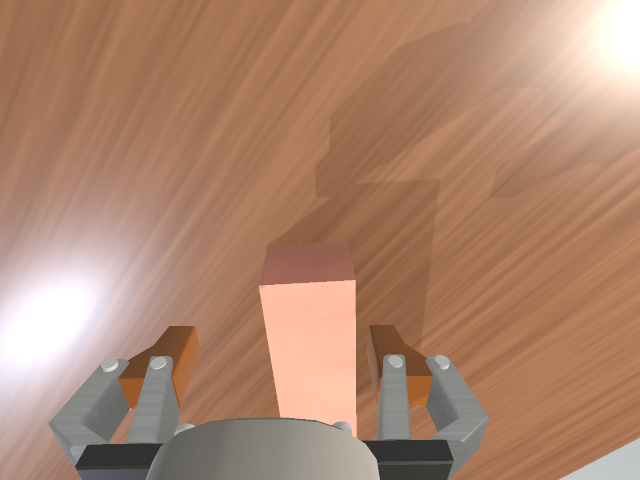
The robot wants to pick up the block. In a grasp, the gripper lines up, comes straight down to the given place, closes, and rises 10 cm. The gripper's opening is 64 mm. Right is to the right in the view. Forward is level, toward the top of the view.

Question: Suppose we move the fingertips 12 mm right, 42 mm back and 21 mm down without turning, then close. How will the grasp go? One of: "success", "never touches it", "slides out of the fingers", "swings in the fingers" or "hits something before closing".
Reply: success

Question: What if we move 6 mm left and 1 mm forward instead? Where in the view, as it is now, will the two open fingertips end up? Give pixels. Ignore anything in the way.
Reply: (181, 338) and (352, 337)

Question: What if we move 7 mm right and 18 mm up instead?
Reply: (202, 379) and (394, 377)
